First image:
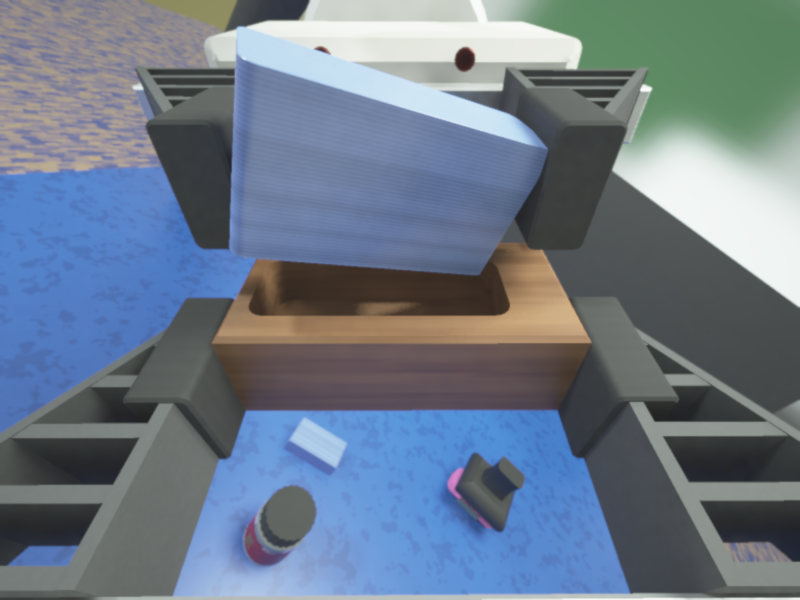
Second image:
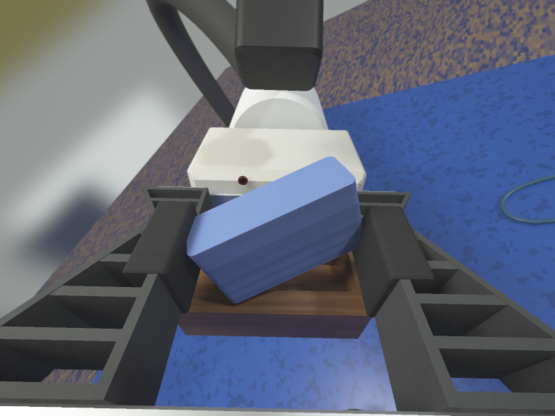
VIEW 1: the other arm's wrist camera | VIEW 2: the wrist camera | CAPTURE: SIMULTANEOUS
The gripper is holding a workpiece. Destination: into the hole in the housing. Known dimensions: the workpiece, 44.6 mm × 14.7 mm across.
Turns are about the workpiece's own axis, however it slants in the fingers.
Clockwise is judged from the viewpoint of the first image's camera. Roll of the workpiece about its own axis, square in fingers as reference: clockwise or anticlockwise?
Anticlockwise

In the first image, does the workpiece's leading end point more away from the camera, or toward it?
Away
